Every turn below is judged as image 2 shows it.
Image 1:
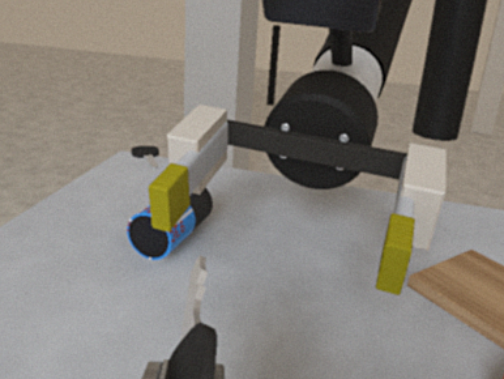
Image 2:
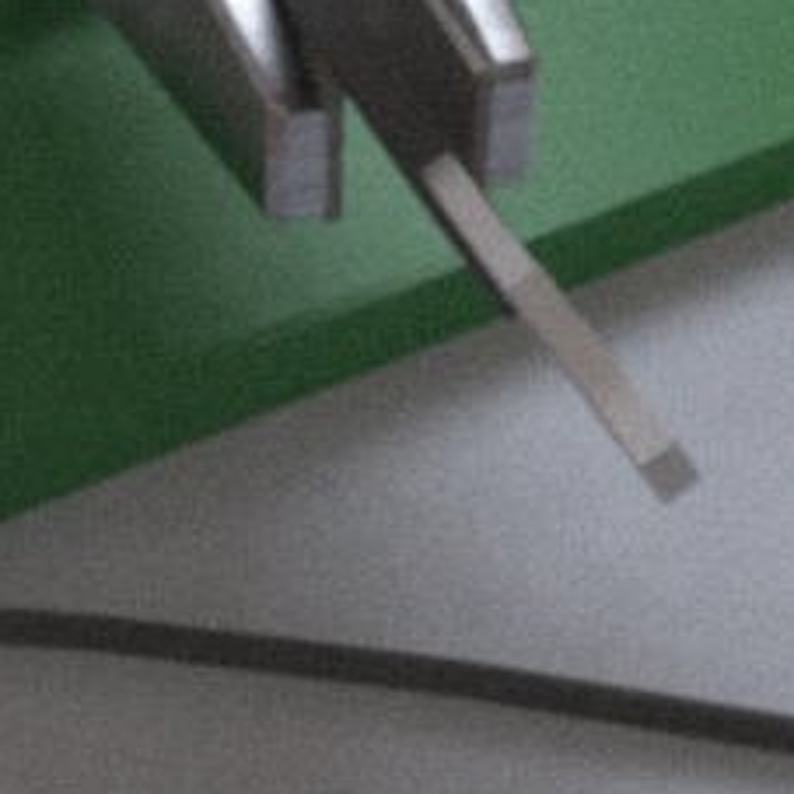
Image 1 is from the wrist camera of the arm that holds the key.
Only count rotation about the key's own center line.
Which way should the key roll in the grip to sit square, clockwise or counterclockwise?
Clockwise
